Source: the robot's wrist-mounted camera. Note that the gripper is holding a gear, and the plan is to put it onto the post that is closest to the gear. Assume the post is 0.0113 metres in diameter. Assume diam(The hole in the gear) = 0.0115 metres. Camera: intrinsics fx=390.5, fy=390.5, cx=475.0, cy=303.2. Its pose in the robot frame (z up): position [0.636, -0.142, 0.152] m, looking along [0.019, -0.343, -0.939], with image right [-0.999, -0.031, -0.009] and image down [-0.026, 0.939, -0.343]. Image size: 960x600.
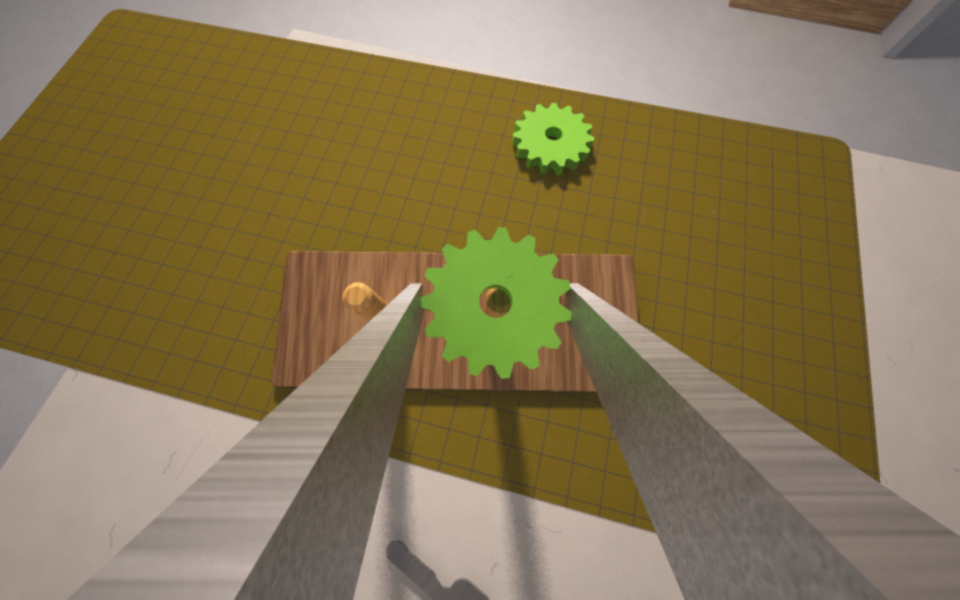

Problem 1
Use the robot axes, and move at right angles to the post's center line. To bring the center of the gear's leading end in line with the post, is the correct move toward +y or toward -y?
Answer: -y
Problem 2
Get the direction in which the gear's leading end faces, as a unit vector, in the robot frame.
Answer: [0.02, -0.23, -0.97]
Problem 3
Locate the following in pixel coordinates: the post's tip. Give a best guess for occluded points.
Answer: [501, 297]
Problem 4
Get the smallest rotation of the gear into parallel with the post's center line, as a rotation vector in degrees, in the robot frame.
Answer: [5, 1, 0]
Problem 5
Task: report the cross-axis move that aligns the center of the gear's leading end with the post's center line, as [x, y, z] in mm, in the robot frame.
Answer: [-2.6, -3.3, 0.5]
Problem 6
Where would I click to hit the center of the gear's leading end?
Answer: [494, 304]
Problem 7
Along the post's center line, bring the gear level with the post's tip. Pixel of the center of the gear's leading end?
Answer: [494, 306]
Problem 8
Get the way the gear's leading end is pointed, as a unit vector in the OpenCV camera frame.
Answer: [0.00, 0.12, 0.99]
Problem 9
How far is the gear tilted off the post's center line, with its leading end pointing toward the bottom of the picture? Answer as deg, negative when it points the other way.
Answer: -5
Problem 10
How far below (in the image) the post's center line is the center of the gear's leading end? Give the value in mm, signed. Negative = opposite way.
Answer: 3.2
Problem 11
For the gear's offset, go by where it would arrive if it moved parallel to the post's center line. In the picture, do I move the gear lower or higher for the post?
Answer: Move it higher in the picture.
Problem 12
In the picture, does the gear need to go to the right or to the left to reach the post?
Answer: It needs to go to the right.
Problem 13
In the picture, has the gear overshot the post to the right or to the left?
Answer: It has overshot to the left.
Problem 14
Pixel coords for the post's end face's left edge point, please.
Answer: [491, 297]
